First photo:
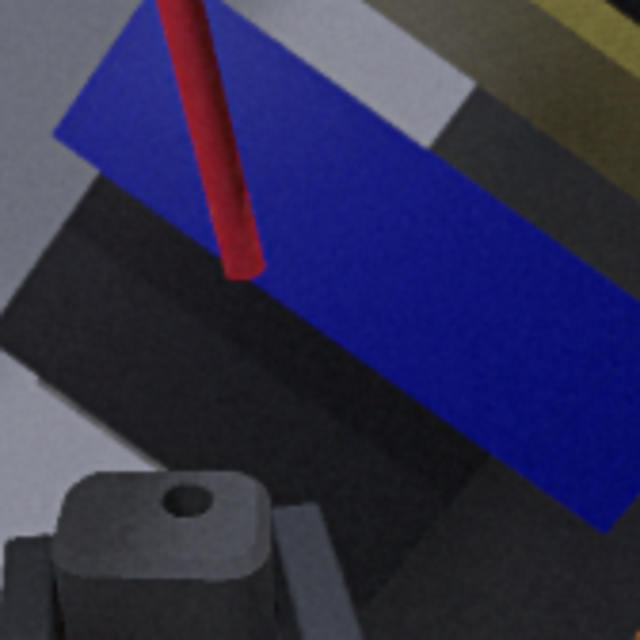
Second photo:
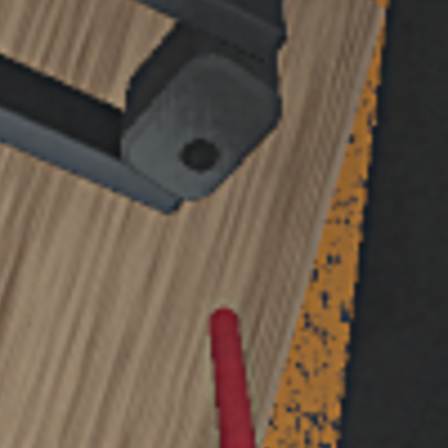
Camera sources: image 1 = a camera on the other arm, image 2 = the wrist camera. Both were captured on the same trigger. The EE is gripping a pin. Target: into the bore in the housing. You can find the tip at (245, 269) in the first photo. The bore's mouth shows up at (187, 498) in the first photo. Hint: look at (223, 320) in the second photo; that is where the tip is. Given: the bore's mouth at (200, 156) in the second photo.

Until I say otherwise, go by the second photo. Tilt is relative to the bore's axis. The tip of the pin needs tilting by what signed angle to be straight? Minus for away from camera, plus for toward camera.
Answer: +8.9°
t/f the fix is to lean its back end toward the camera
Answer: false
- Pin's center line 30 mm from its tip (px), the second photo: (236, 429)
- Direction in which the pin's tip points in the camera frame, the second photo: [-0.03, -0.50, 0.87]
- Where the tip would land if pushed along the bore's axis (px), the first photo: (255, 442)
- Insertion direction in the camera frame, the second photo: [0.02, -0.62, 0.78]
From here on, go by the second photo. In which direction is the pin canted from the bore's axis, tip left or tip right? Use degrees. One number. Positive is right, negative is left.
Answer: -2.8
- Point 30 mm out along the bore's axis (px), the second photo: (199, 258)
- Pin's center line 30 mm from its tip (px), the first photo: (193, 55)
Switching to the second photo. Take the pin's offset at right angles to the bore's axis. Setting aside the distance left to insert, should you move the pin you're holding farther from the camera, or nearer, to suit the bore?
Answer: Nearer
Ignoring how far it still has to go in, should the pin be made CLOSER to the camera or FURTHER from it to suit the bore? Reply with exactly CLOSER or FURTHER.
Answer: CLOSER
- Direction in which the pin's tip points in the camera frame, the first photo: [0.28, 0.84, 0.47]
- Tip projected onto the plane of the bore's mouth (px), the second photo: (221, 222)
